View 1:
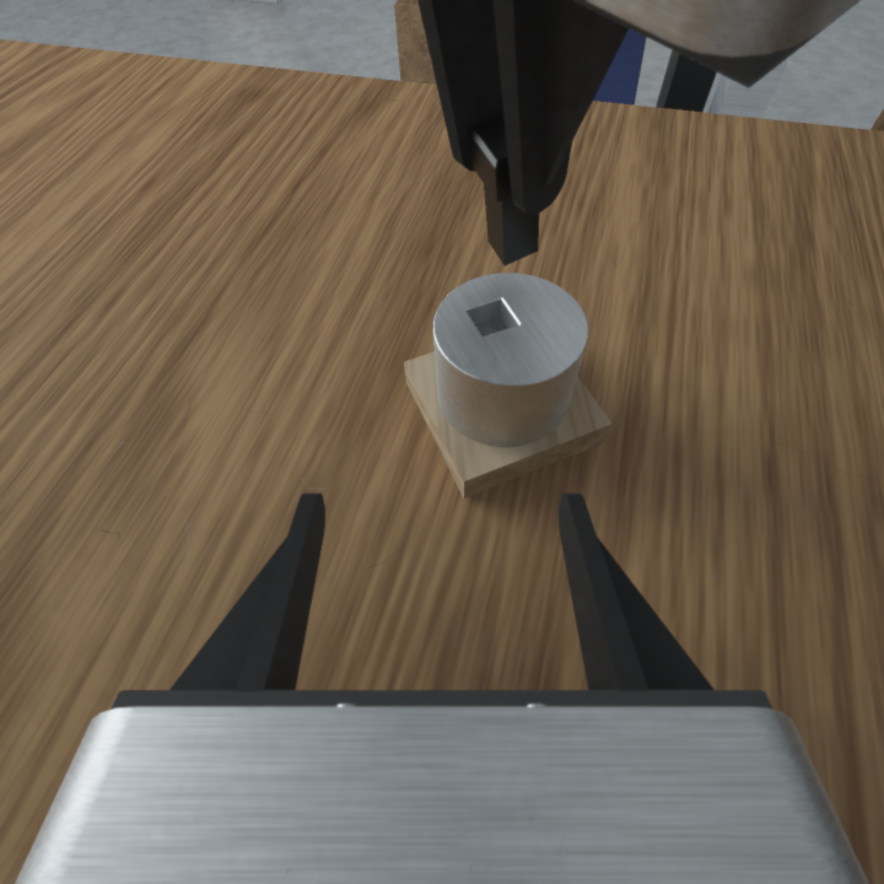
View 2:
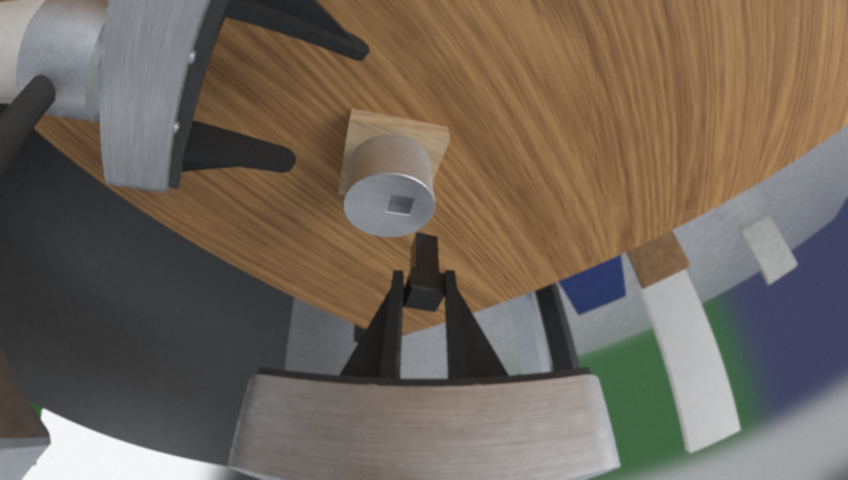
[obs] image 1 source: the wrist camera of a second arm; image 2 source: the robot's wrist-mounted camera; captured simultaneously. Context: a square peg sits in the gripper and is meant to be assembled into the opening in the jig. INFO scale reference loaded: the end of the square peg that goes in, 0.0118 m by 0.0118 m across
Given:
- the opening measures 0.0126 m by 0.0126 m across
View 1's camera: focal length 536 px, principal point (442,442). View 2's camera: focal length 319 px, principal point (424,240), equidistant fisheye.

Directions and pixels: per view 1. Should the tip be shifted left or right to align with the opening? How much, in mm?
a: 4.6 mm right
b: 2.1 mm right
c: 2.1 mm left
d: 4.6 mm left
d

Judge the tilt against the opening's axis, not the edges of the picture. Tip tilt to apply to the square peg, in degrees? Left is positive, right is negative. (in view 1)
+5°

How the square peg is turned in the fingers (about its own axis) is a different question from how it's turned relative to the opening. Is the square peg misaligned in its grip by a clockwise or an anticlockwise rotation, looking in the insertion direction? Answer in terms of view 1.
Clockwise

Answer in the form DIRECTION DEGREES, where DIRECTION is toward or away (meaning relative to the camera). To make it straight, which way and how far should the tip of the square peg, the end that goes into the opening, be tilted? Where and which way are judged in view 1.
toward 10

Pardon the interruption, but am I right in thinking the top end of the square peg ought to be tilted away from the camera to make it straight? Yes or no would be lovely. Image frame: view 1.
Yes

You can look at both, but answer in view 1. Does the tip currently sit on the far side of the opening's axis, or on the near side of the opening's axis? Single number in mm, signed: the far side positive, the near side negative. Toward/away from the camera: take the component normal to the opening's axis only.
+21.3

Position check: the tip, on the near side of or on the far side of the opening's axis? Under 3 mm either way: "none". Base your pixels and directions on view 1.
far side
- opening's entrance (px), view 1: (492,316)
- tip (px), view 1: (512,246)
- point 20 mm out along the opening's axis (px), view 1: (495,265)
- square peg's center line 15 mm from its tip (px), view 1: (511,209)
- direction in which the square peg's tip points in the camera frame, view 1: [0.14, 0.38, 0.91]
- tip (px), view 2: (424,242)
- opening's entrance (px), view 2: (400,205)
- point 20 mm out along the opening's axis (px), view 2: (401,235)
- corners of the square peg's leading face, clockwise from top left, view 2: (416,231), (437,236), (431,251), (410,247)
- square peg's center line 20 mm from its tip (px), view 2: (424,268)
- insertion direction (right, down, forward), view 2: [-0.06, -0.79, 0.61]
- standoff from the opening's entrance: 10.4 mm
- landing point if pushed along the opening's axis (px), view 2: (422,227)
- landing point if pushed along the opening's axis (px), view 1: (510,272)

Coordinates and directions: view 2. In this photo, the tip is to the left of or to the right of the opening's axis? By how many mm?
right, 11.4 mm

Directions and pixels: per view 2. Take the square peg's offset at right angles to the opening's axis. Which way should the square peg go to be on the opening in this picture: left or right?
left
